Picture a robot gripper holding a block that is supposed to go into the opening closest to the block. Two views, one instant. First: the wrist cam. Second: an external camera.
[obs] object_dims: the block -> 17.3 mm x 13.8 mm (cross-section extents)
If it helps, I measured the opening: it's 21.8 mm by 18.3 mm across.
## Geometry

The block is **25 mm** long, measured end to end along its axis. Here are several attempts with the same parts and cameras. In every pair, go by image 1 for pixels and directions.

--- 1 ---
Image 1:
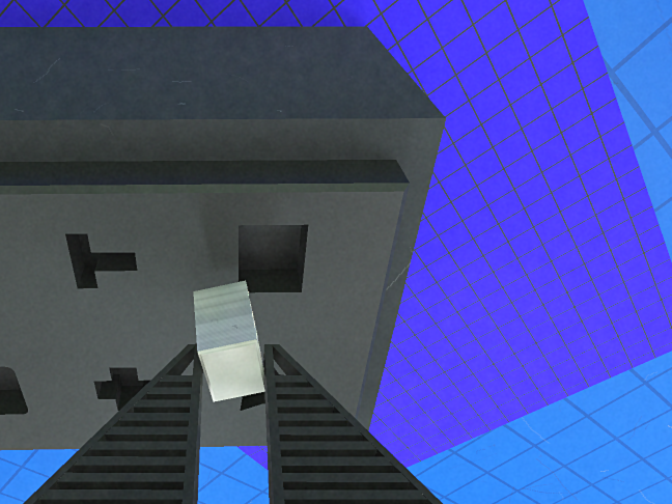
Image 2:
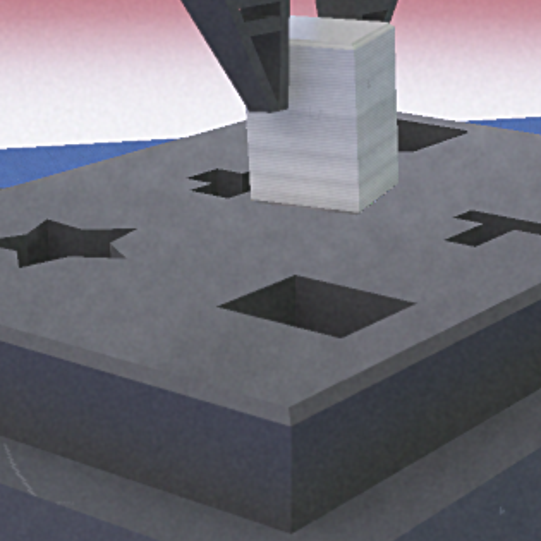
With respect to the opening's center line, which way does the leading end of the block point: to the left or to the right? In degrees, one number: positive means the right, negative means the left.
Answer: -4

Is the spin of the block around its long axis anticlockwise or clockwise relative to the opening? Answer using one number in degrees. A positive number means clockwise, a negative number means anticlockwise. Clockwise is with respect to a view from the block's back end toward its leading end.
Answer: -11

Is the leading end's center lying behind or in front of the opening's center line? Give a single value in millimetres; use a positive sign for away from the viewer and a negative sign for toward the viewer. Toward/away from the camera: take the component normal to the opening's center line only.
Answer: 7.0

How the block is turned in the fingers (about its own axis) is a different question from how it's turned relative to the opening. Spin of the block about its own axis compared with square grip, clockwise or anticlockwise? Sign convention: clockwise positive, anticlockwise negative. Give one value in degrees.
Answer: -11

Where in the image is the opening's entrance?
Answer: (271, 260)

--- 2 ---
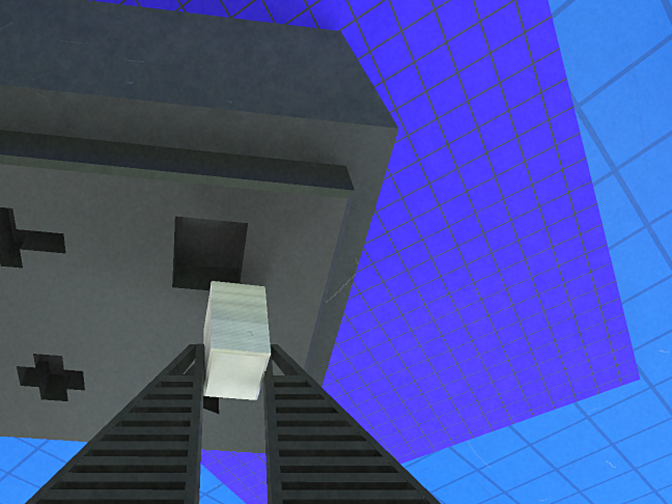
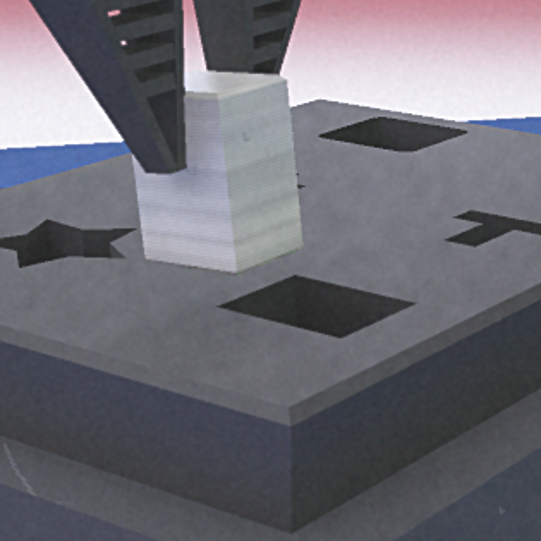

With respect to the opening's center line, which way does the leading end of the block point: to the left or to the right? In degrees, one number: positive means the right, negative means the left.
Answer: -1

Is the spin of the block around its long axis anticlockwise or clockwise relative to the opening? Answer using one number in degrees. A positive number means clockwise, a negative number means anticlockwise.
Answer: 3

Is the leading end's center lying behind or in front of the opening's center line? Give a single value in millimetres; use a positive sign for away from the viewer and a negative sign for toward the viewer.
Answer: 10.8

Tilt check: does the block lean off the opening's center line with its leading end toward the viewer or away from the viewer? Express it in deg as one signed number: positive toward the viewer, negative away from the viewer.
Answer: 5

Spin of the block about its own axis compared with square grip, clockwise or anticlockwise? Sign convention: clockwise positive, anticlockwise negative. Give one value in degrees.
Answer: 9

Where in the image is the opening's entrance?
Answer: (208, 256)

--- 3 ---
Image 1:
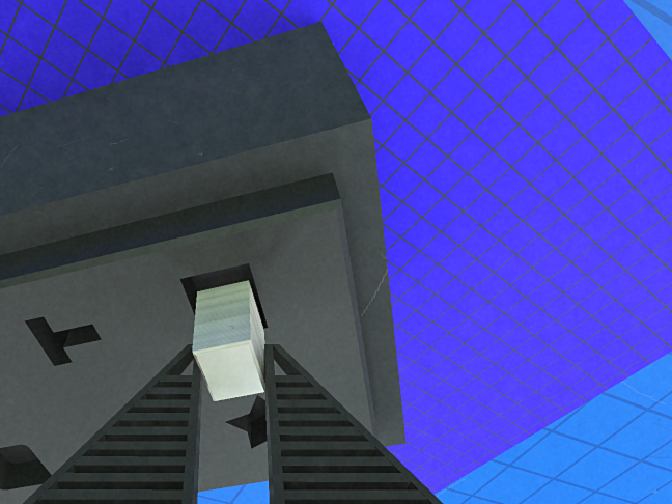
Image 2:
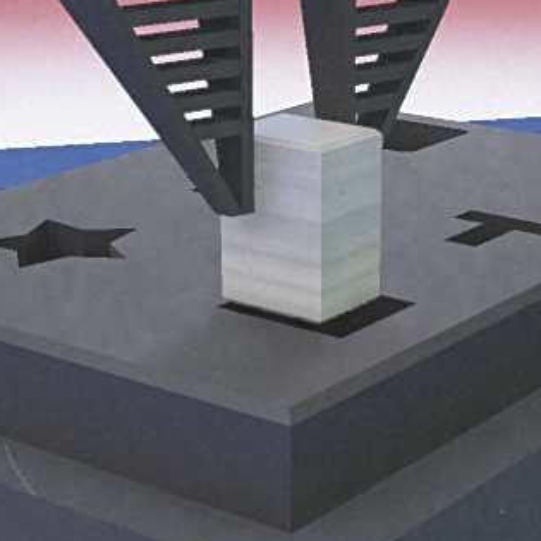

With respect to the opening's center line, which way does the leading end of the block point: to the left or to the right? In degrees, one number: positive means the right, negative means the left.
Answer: 0

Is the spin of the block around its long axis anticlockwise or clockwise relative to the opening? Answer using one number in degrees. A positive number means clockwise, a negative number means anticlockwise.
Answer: 0

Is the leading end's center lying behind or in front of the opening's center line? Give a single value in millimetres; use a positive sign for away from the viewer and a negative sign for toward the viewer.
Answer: 1.6

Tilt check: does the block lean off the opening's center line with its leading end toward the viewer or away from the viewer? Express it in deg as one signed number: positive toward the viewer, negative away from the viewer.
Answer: 0

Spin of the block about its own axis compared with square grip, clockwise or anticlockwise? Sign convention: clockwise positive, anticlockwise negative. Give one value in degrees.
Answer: -15

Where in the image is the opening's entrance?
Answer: (225, 304)

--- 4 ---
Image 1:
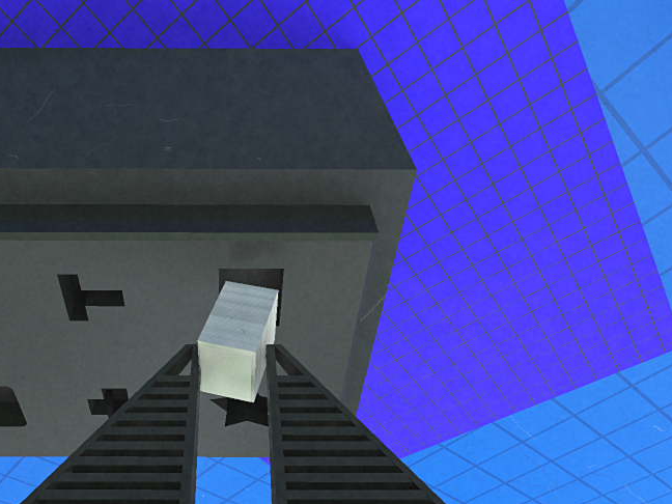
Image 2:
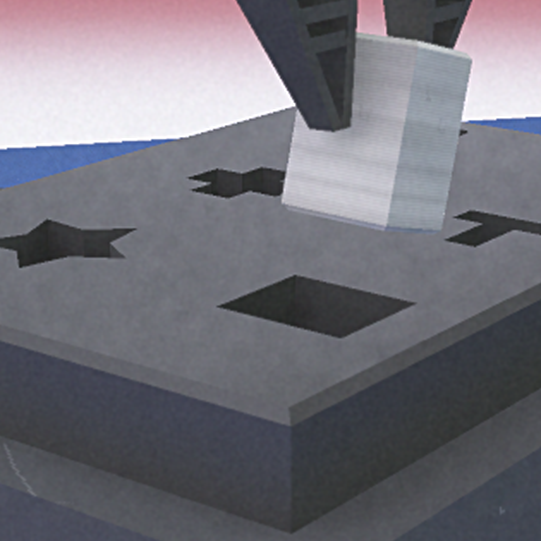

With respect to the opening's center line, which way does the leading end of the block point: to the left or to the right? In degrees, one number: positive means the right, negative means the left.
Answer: 16

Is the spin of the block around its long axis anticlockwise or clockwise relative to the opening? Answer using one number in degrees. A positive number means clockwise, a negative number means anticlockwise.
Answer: 0

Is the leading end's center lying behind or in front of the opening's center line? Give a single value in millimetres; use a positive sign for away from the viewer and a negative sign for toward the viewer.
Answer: -7.4

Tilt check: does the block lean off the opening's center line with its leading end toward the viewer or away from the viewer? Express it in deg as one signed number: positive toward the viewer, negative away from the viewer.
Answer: -1

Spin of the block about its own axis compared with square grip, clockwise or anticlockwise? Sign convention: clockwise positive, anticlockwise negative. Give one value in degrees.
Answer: 0

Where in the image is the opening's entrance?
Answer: (250, 298)

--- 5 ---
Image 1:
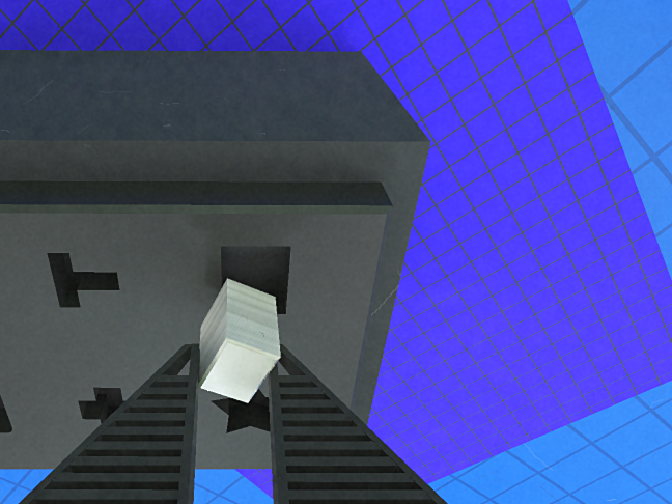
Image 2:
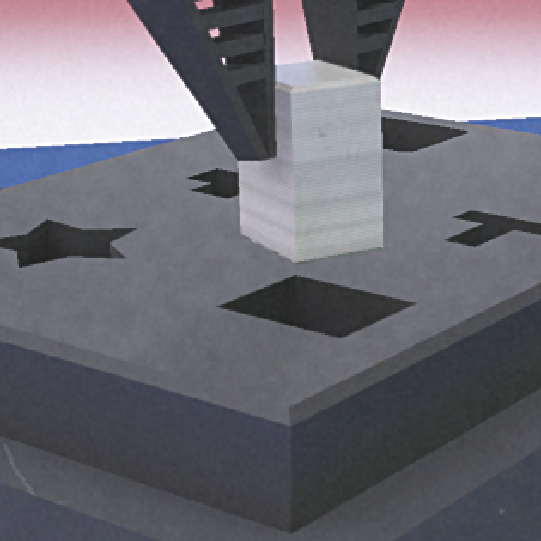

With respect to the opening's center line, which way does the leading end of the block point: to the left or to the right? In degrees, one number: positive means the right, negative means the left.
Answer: 0

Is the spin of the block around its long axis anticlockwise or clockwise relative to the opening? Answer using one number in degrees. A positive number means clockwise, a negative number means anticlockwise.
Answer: 25

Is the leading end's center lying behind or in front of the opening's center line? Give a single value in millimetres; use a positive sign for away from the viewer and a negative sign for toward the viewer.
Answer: 4.4

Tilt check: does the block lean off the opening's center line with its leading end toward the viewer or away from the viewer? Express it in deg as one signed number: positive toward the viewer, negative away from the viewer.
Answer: 2

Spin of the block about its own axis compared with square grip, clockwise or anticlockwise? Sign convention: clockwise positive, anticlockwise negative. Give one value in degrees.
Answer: 25

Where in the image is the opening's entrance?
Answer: (254, 281)

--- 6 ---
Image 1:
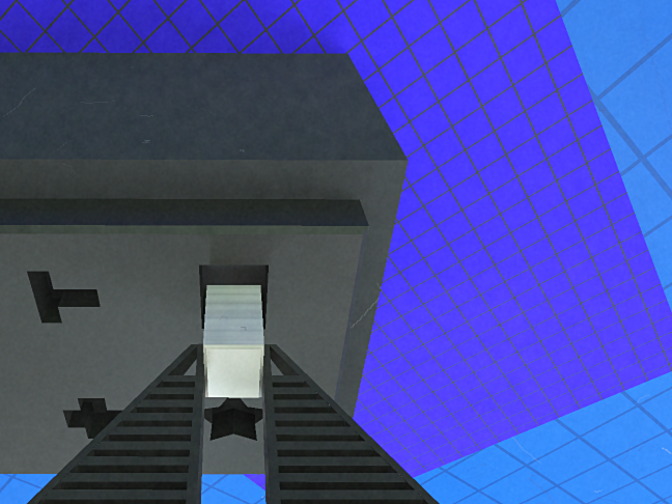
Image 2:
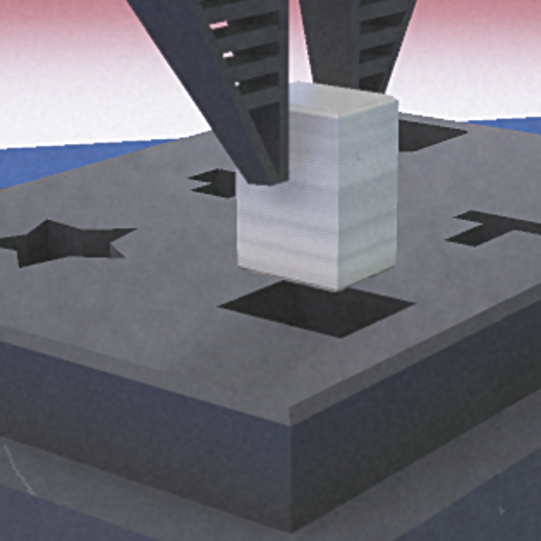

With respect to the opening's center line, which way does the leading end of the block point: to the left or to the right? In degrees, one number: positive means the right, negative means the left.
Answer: 0

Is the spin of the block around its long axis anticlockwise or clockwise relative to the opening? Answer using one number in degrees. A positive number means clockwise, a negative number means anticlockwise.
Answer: 0

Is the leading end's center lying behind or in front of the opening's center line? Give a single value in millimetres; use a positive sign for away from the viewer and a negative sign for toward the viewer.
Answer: 0.0

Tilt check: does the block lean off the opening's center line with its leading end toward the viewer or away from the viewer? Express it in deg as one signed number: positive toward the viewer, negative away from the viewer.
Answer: 0

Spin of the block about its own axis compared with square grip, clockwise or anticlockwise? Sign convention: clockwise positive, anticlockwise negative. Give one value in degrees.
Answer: 0

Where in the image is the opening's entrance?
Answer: (233, 298)
